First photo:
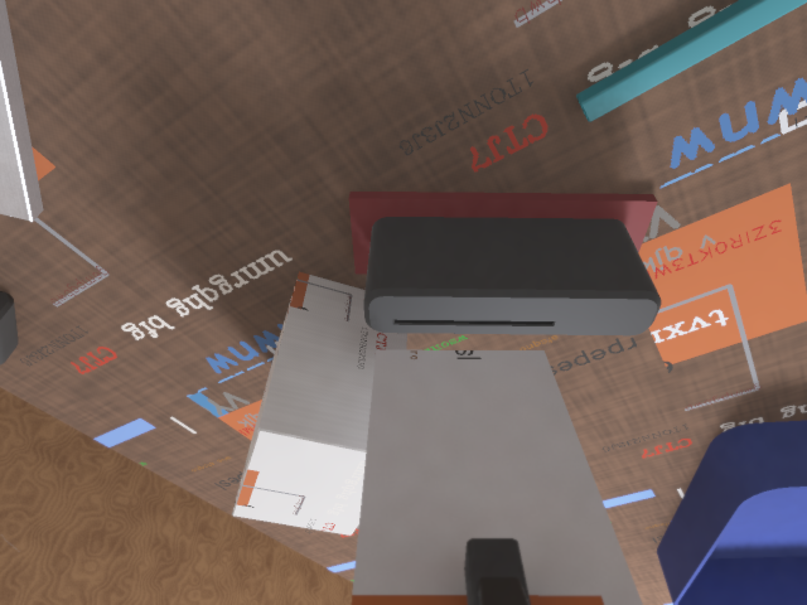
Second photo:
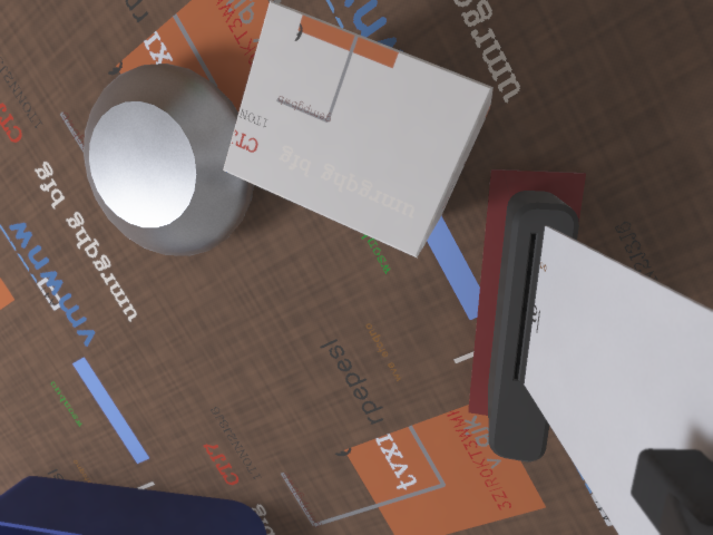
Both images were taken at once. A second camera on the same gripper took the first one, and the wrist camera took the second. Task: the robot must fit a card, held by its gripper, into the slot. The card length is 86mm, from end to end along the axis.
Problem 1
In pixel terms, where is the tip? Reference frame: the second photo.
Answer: (535, 308)

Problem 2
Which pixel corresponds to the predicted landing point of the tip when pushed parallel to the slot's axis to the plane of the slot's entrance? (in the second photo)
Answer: (531, 295)

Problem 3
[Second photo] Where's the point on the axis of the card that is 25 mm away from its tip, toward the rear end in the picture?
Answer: (567, 342)

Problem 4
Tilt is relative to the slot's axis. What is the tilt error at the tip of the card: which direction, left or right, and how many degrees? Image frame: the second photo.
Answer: Left, 13°

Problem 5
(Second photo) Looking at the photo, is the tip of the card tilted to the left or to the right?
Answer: To the left.

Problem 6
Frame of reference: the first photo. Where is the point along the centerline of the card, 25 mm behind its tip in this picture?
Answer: (467, 401)

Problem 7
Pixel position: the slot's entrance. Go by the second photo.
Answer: (524, 310)

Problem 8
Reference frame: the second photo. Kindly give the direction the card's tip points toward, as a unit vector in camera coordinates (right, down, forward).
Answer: [0.01, -0.27, 0.96]

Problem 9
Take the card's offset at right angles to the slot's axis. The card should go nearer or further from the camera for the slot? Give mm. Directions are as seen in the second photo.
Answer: Further, 4.7 mm.

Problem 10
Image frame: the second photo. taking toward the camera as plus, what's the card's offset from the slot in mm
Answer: +4.7 mm

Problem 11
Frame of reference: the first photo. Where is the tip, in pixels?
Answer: (460, 351)

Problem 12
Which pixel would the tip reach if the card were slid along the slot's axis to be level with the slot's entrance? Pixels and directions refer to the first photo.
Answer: (457, 319)

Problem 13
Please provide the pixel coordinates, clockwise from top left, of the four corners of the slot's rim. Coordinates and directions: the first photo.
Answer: (396, 320), (551, 322), (550, 325), (396, 323)

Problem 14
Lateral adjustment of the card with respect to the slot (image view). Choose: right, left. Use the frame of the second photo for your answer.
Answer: Left

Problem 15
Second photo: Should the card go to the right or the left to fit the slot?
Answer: It should go to the left.

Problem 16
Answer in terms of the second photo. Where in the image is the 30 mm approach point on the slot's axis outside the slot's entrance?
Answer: (532, 344)

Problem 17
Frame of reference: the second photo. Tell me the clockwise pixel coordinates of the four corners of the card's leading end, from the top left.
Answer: (544, 230), (547, 230), (527, 380), (524, 380)

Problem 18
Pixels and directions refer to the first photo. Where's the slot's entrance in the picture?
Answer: (473, 323)

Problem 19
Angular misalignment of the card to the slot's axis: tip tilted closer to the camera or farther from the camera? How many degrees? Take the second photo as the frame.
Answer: 5° closer

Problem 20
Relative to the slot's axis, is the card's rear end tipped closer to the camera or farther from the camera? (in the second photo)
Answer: farther

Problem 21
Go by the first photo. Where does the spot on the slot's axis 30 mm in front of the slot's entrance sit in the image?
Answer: (481, 393)

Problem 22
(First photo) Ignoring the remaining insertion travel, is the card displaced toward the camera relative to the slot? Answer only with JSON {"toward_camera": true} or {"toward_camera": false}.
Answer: {"toward_camera": true}

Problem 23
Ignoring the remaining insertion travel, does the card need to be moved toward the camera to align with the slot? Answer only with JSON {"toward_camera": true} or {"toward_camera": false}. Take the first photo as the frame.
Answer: {"toward_camera": false}
